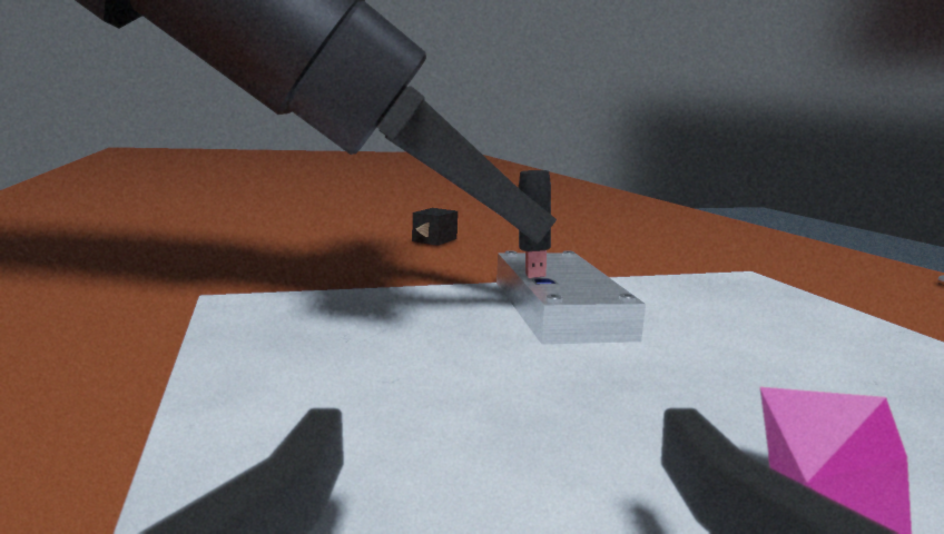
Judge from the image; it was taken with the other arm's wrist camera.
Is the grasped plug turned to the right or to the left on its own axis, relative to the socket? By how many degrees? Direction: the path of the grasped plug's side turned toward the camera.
Hard to tell from this view: somewhere between 7° left and 22° right. A closer look or another angle would help.
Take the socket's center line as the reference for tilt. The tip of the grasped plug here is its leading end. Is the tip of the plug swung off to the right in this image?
Yes.
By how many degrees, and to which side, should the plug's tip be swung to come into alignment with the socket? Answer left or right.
4 degrees, left
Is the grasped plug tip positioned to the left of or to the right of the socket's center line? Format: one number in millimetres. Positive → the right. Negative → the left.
-4.2
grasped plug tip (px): [535, 275]
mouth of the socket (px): [544, 281]
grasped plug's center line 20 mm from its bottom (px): [534, 230]
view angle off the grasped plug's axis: 73°
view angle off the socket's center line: 75°
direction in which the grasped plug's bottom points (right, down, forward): [0.03, 0.96, 0.28]
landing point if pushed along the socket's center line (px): [534, 279]
